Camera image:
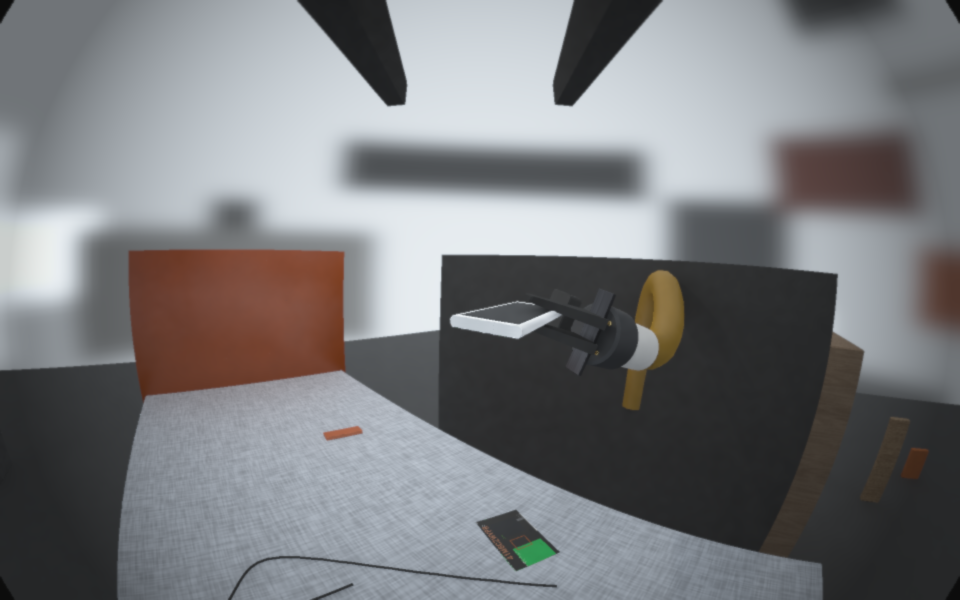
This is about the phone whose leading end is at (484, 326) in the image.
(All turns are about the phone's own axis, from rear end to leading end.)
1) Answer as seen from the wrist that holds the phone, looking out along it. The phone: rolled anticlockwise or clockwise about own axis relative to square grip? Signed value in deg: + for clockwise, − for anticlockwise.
15.0
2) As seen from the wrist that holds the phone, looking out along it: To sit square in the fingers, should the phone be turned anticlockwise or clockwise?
anticlockwise
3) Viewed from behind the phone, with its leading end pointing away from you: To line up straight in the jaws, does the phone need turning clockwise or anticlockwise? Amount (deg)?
15.0° anticlockwise
